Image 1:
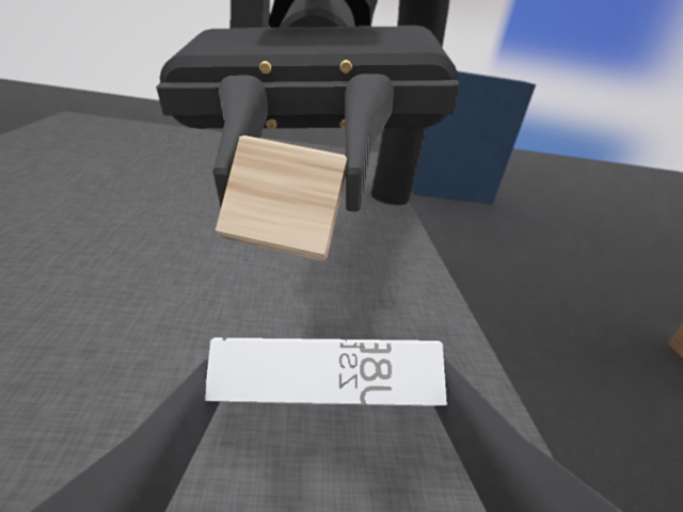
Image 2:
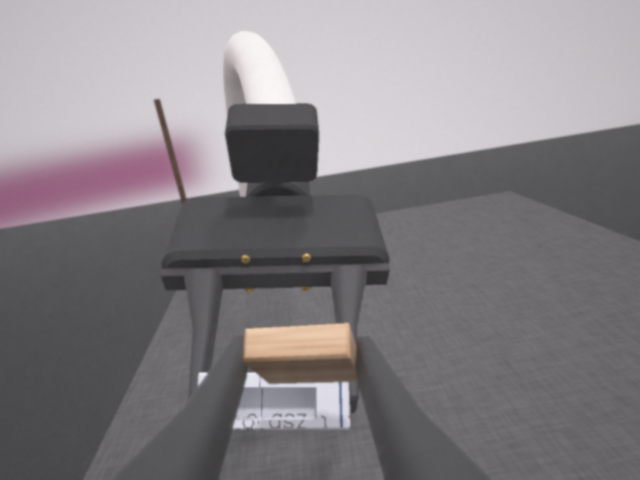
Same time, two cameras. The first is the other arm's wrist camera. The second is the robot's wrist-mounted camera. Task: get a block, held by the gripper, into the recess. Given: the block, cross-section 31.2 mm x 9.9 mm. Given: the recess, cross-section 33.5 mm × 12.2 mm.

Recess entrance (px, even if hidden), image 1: (323, 345)
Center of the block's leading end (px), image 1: (271, 248)
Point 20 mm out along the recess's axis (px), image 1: (324, 280)
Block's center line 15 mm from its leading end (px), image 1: (284, 198)
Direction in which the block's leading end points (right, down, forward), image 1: [-0.22, 0.97, -0.10]
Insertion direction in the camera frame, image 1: [-0.02, 0.94, -0.33]
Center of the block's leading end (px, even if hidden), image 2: (313, 369)
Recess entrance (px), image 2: (275, 403)
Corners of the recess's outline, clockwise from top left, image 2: (234, 387), (316, 386), (317, 419), (232, 419)
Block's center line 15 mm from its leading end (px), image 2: (305, 356)
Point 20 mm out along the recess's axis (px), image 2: (271, 405)
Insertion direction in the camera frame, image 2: [-0.01, 0.33, 0.95]
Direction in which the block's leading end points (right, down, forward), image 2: [0.21, 0.52, 0.83]
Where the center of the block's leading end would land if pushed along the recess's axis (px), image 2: (312, 371)
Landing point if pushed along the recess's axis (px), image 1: (265, 338)
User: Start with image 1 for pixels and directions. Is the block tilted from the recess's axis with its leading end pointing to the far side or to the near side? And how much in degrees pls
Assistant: Far side, 14°
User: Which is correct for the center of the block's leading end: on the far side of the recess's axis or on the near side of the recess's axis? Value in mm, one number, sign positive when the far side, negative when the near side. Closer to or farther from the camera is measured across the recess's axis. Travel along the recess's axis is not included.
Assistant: -10.5
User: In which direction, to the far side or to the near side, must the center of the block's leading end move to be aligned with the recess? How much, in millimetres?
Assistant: Far side, 10.5 mm
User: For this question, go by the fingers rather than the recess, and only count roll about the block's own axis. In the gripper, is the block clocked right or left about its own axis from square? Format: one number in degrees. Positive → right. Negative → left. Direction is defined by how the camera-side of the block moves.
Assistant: -1
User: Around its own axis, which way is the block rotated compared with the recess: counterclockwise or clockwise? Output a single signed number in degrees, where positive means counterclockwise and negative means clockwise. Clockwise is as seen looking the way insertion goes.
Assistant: 0
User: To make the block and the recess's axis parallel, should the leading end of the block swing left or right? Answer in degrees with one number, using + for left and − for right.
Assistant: -11
